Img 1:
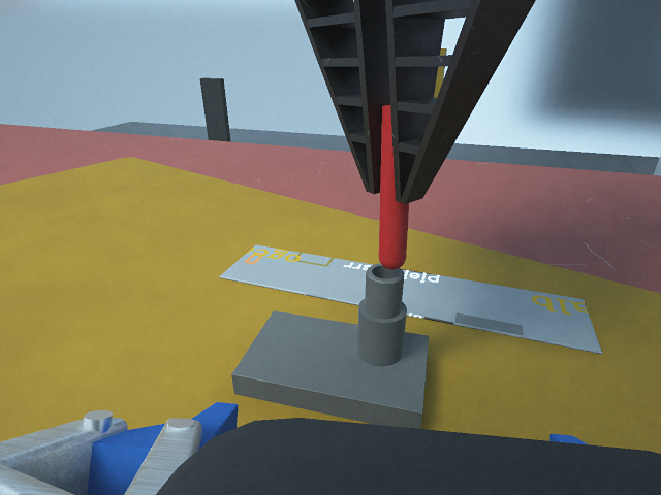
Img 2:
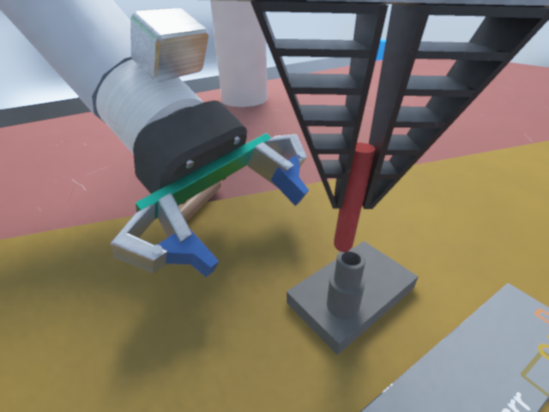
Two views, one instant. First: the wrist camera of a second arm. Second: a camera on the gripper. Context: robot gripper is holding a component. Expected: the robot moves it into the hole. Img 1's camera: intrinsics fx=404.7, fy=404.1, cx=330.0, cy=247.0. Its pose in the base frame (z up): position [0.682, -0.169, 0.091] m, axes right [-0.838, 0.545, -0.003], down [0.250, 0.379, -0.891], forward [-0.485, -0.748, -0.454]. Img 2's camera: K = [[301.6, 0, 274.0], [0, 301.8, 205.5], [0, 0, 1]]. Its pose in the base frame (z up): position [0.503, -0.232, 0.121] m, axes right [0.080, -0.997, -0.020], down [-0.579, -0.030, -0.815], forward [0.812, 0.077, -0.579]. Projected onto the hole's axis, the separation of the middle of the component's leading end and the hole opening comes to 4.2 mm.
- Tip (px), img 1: (391, 267)
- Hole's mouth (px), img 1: (385, 272)
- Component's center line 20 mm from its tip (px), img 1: (394, 209)
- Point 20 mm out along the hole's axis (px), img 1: (388, 217)
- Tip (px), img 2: (342, 249)
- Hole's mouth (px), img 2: (351, 258)
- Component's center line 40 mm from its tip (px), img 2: (357, 170)
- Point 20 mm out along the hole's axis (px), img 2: (357, 224)
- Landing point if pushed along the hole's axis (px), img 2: (341, 256)
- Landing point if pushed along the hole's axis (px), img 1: (391, 278)

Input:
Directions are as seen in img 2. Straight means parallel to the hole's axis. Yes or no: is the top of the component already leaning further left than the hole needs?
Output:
no

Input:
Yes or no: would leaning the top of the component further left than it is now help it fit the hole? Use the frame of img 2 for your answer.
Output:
yes

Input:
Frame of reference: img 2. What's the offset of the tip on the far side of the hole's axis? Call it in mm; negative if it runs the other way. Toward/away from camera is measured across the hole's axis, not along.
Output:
0.2

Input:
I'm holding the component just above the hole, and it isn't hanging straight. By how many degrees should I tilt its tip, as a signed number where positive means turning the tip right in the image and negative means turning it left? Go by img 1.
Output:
-2°
